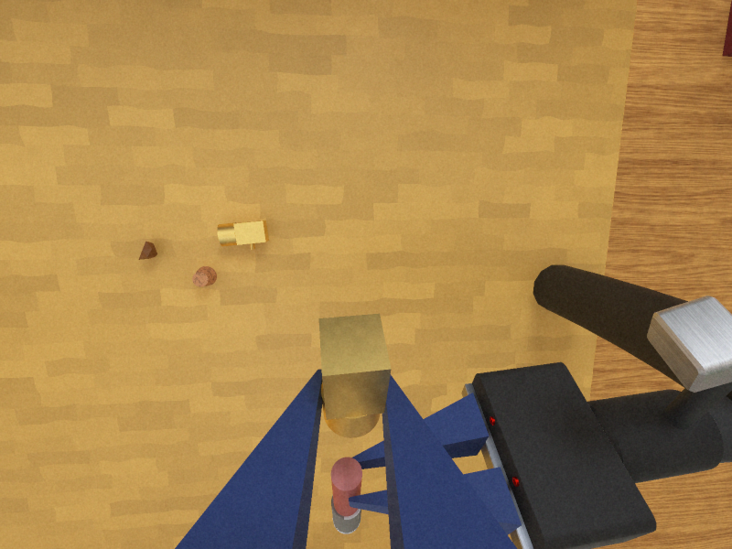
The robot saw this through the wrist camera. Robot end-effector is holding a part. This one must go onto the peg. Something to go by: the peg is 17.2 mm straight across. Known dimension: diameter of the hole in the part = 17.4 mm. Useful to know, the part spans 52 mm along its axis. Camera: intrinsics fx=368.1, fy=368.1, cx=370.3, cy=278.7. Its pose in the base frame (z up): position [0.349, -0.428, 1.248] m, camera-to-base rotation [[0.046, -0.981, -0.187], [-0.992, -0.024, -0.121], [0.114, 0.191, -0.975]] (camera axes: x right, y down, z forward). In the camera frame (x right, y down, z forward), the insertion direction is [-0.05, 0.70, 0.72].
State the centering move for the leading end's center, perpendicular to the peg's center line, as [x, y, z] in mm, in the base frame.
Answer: [-6.1, 2.7, 8.4]

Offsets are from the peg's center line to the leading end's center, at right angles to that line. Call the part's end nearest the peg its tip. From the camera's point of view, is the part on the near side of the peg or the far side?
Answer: The far side.

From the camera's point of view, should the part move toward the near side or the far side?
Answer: Toward the near side.

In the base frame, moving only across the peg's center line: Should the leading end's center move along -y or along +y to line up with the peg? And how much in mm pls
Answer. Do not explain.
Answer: +y, 2.7 mm

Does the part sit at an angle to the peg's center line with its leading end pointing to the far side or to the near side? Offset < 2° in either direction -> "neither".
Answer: neither

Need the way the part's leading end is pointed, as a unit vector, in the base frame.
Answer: [-0.83, -0.06, -0.56]
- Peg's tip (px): [346, 473]
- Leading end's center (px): [351, 409]
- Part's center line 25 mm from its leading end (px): [352, 381]
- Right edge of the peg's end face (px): [362, 473]
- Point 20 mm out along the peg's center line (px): [346, 461]
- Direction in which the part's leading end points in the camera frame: [-0.04, 0.71, 0.71]
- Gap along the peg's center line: 56.4 mm
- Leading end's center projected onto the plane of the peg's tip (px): [351, 453]
